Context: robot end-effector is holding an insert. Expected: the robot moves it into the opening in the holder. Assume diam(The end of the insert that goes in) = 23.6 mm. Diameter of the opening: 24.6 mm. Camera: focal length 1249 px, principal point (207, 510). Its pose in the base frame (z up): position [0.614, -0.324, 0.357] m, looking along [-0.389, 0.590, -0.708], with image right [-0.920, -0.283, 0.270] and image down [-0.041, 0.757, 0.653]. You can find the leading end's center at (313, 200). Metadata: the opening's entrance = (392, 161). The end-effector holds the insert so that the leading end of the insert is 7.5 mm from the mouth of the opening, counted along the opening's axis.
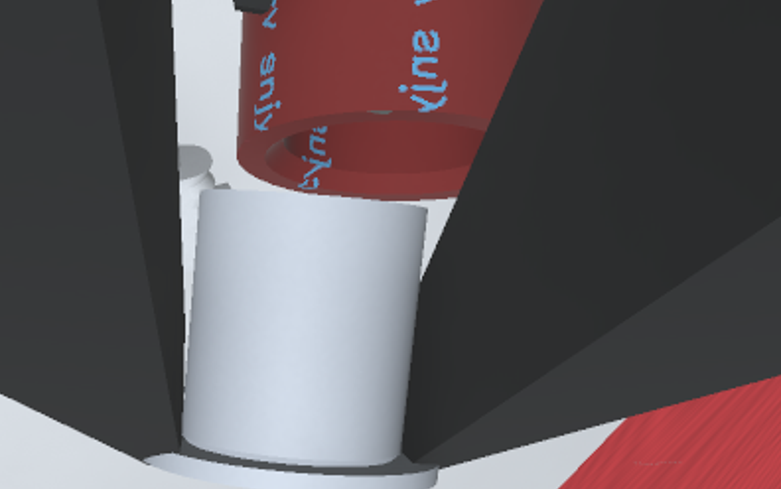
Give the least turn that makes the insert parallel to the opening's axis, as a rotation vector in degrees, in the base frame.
[12, 2, -2]

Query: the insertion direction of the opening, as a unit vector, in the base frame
[0.00, -0.77, -0.64]
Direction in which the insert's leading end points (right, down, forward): [0.08, -0.98, -0.20]
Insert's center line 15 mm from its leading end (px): (299, 345)

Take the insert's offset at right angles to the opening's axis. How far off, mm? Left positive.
8.2 mm

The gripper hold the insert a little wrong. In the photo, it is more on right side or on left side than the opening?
Left side
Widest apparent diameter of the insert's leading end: 228 px
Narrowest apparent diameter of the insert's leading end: 11 px
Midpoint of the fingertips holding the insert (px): (292, 396)

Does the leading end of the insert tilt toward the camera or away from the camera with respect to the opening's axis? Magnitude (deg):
12° toward

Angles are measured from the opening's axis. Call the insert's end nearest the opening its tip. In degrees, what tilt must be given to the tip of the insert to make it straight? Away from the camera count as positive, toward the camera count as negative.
+12°

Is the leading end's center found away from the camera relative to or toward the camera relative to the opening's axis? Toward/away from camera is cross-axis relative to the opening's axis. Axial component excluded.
Toward

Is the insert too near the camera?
Yes
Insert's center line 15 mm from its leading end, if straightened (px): (307, 345)

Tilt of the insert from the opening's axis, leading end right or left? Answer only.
Right

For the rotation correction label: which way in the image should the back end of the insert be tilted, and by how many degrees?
Right, 3°
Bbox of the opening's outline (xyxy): [282, 126, 503, 190]

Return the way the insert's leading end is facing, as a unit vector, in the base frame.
[0.04, -0.88, -0.47]
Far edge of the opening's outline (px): (387, 190)
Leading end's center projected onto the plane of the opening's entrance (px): (316, 127)
